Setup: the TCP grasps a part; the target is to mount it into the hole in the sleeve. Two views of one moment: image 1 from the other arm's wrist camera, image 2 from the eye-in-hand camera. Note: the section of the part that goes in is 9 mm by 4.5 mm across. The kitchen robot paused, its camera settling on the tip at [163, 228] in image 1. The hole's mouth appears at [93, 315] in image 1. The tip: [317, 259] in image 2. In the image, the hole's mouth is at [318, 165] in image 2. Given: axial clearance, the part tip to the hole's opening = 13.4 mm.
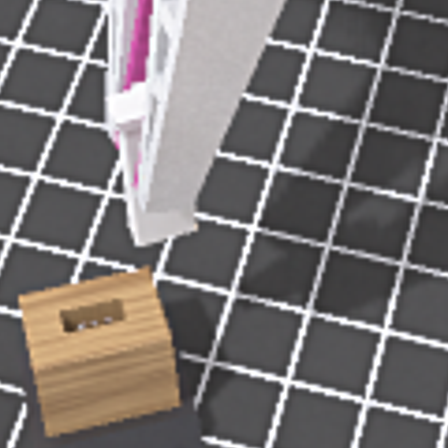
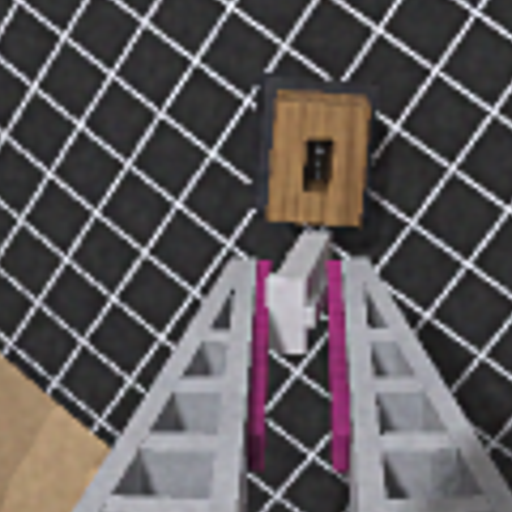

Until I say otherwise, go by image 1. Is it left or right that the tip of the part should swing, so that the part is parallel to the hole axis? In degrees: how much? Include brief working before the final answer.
Tip at [163, 228]
10 mm back along its center line: [158, 183]
If it were straight, that would be at [156, 175]
The difference has a component of 0.7 px right
At about 7.19 px/mm, that's 0.7 / 7.19 = 0.1 mm
Its rear end leans asin(0.1 / 10) = 1° that way, so its tip points left
Final answer: right, 1°
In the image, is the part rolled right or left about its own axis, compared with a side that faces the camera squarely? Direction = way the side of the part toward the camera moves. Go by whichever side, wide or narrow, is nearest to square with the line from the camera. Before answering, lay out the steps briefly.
Across its tip, its midline runs from [133, 237] to [193, 219]
Square to the camera, that would run from [132, 232] to [194, 224]
So it's rolled about 12° right
Final answer: right
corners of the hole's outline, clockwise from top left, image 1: [59, 311], [121, 297], [127, 319], [64, 334]
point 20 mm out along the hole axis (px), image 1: [76, 214]
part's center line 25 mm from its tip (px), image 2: [289, 310]
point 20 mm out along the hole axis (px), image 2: [320, 194]
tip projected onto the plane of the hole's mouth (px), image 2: [315, 235]
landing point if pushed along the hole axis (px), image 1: [172, 294]
